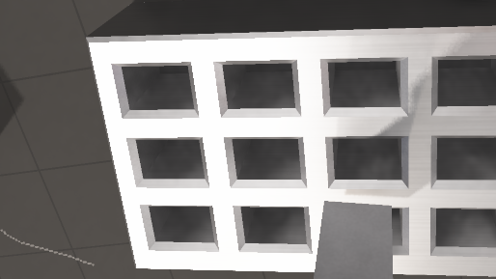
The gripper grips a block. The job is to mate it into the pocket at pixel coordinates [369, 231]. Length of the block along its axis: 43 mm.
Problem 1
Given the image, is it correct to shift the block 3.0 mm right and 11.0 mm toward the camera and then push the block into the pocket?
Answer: No. That move goes the wrong way. Tilt the block's tail end 5 deg toward the camera, pivoting on its leading end. Turn it 3 deg counterclockwise, as seen from its tail end. Move the block 3.0 mm right and 11.0 mm away from the camera. Then guide it straight in.
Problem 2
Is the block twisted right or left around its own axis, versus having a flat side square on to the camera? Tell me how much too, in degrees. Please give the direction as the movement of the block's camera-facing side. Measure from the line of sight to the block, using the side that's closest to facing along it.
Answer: left, 2 deg
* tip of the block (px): [357, 219]
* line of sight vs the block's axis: 45 deg
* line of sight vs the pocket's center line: 41 deg
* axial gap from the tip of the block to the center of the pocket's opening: 9.1 mm
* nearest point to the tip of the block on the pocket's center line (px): [370, 258]
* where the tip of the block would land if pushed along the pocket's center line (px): [357, 194]
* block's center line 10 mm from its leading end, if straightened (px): [356, 251]
